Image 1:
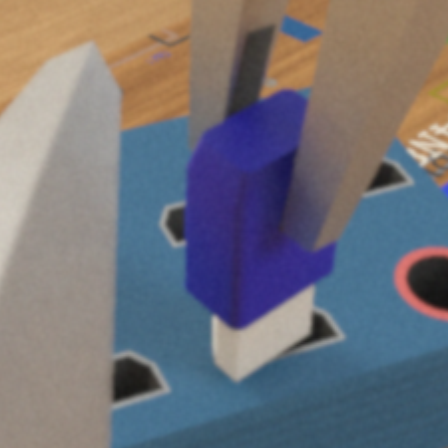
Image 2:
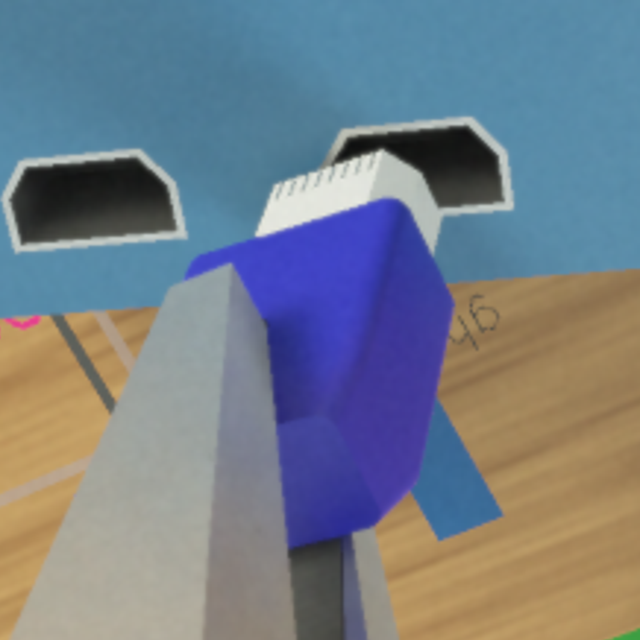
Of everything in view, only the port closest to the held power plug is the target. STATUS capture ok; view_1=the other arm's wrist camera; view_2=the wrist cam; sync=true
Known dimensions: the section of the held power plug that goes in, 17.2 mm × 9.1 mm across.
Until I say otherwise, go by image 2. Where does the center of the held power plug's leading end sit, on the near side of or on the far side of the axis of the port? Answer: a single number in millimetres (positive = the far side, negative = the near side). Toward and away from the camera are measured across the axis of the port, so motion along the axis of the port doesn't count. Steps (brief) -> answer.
Image 2: tip at (347, 203), port at (413, 170)
Image 1: tip at (255, 342), port at (284, 331)
Let g be the gap along the axis, d the offset away from image 2's camera, and s the offset to the right in image 2
s ≈ -6.2 mm
In image 2 it looks 4.2 mm out along the axis: 0.47 g + 0.88 d + 0.03 s = 4.2
In image 1 it looks -2.8 mm out along the axis: 0.69 g - 0.68 d + 0.24 s = -2.8
Solving: g = 2.0 mm, d = 3.9 mm
So: +3.9
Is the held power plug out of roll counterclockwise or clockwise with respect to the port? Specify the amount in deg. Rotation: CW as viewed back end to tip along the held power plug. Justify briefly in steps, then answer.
Across its tip, its midline runs from (272, 227) to (424, 179)
Matched to the port, that would run from (265, 208) to (430, 198)
So it's rolled about 16° counterclockwise
So: Counterclockwise, 16°
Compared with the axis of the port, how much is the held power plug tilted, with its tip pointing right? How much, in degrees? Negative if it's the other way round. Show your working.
Tip at (347, 203)
30 mm back along its center line: (295, 365)
If it were straight, that would be at (318, 364)
The difference has a component of 22.8 px left
At about 11.25 px/mm, that's 22.8 / 11.25 = 2.0 mm
Its back end leans asin(2.0 / 30) = 4° that way, so its tip points right
So: +4
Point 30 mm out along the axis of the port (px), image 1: (305, 206)
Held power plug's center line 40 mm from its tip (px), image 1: (266, 173)
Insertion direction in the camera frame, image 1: [-0.06, 0.76, 0.65]
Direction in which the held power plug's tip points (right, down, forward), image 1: [0.01, 0.74, 0.67]
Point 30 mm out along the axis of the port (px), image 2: (394, 327)
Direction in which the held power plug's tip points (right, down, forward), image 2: [0.22, -0.48, 0.85]
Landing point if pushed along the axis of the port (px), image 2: (348, 194)
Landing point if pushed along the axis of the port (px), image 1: (254, 349)
